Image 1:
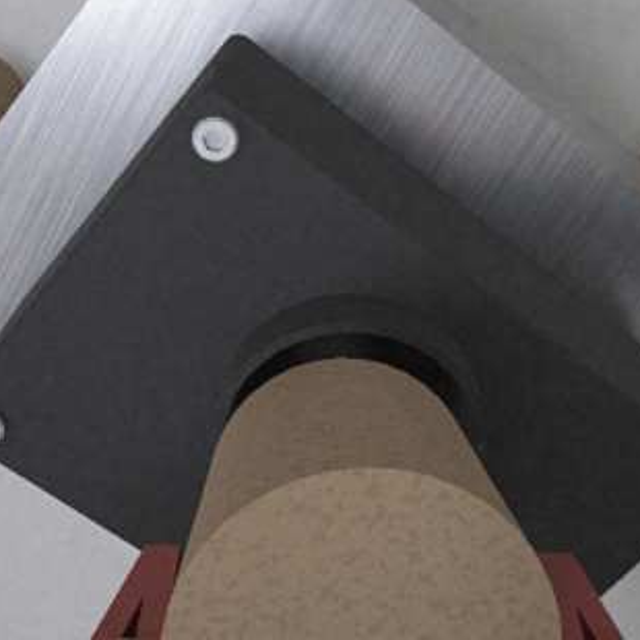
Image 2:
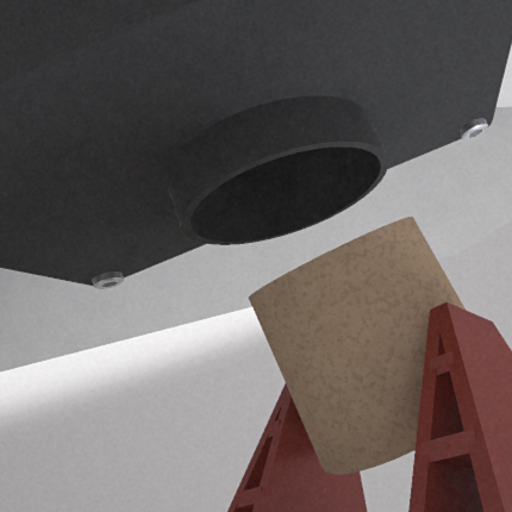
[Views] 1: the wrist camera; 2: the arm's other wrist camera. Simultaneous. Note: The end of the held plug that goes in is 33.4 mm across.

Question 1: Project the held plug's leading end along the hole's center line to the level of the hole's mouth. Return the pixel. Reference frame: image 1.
[340, 424]

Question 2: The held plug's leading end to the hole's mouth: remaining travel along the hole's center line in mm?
12 mm

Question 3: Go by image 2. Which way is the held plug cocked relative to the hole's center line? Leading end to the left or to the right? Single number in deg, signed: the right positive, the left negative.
-6

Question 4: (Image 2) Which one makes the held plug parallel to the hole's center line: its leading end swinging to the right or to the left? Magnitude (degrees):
Right, 6 degrees

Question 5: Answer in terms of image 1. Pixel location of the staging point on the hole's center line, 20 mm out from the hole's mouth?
[352, 552]

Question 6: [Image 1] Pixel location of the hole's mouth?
[349, 444]

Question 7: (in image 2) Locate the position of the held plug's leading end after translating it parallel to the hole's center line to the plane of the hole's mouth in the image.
[308, 196]

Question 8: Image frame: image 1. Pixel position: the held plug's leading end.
[341, 484]

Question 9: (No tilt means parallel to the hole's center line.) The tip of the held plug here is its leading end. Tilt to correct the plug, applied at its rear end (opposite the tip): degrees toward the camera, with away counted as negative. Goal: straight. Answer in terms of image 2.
10°

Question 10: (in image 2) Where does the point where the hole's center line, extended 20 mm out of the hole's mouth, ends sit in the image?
[330, 304]

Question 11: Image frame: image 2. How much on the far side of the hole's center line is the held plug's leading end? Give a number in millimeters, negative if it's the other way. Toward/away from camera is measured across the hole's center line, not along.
1

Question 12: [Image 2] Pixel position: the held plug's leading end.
[332, 257]

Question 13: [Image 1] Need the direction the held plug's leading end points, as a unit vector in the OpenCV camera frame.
[-0.06, -0.12, 0.99]

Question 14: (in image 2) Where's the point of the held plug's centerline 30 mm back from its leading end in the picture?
[408, 409]

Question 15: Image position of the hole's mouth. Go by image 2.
[290, 199]

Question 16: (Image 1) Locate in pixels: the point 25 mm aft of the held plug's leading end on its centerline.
[357, 614]
